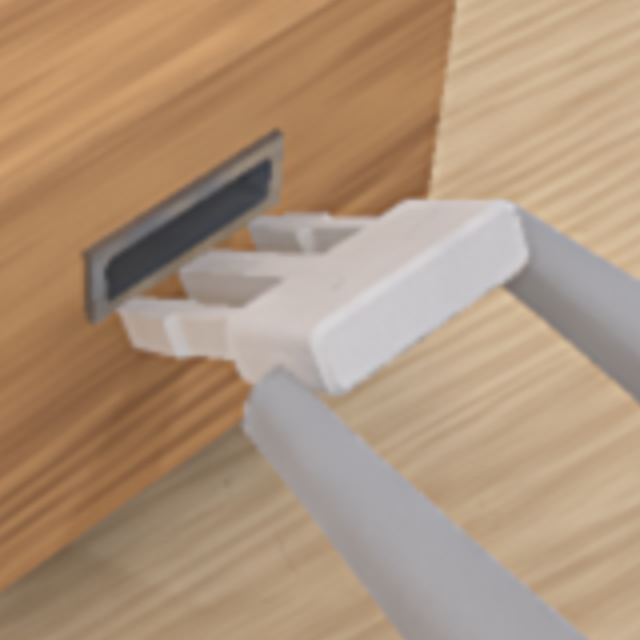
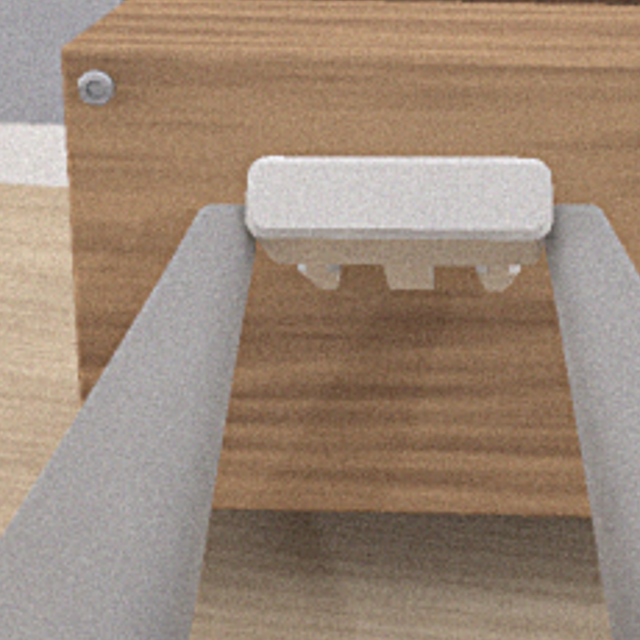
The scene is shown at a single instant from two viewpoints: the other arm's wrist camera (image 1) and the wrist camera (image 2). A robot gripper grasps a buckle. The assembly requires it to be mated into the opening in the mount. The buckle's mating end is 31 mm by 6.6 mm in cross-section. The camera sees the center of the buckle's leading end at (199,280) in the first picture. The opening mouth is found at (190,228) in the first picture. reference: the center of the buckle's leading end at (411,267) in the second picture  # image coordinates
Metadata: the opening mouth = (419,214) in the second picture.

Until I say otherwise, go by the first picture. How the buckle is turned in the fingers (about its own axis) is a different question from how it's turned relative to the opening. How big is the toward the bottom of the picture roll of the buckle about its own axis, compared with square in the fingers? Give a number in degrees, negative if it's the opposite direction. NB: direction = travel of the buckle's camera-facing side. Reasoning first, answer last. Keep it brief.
Across its leading end, its midline runs from (191,260) to (207,301)
Square in the fingers, that would run from (191,260) to (208,301)
So it's rolled about 1° toward the top of the picture
So: -1

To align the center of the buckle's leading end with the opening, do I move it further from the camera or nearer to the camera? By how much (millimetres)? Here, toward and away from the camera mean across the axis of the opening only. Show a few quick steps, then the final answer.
The first picture: leading end at (199,280), opening at (190,228)
The second picture: leading end at (411,267), opening at (419,214)
Let g be the gap along the axis, d the offset away from the first picture's camera, and s the offset downward in the first picture
s ≈ 5.3 mm
In the first picture it looks 5.2 mm out along the axis: 0.85 g + 0.53 d - 0.01 s = 5.2
In the second picture it looks -1.1 mm across the axis (right is positive): 0.62 d - 0.79 s = -1.1
Solving: g = 3.1 mm, d = 5.0 mm
So: 5.0 mm nearer

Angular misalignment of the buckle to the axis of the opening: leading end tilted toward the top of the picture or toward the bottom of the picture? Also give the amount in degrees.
17° down

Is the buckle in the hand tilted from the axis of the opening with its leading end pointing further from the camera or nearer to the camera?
Further

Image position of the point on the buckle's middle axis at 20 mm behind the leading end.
(288,287)

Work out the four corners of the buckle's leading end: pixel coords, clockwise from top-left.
(117,307), (262,214), (278,255), (134,349)

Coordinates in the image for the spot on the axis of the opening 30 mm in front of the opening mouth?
(351,334)

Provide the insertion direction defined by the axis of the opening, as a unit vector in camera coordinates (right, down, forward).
[-0.63, -0.54, 0.56]

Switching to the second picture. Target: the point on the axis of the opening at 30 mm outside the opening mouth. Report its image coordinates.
(419,290)

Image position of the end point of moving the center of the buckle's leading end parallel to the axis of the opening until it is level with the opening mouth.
(411,260)

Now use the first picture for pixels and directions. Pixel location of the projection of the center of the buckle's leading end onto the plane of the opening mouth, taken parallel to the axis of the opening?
(184,270)

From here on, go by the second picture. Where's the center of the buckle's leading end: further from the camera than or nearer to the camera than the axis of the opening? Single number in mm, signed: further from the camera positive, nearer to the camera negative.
7.2

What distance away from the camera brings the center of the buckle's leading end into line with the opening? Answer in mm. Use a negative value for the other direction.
-7.2
